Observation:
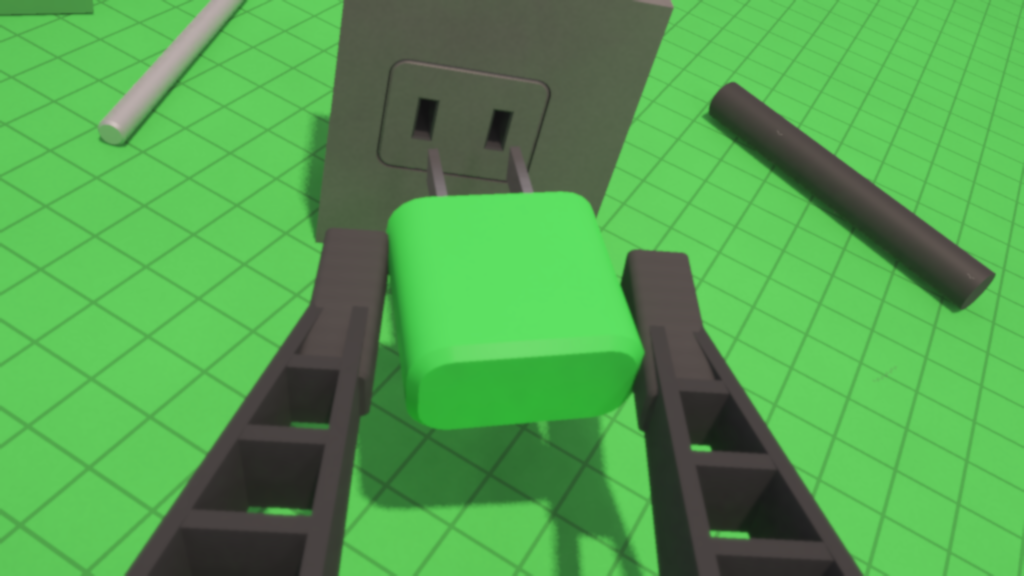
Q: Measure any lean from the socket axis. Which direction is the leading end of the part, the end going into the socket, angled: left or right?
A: left

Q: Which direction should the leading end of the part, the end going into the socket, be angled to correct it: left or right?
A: right

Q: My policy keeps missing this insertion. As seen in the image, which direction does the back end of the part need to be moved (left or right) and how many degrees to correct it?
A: Left, 6 degrees

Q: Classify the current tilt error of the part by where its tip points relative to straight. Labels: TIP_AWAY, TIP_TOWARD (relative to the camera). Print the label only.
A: TIP_TOWARD

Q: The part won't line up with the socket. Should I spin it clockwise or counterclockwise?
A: Spin it 7° clockwise.

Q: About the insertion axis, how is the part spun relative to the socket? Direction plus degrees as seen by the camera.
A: CCW 7°

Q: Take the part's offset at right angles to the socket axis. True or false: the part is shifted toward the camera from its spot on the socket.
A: True

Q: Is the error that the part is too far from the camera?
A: No

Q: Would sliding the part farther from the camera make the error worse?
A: No

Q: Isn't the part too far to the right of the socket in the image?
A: Yes
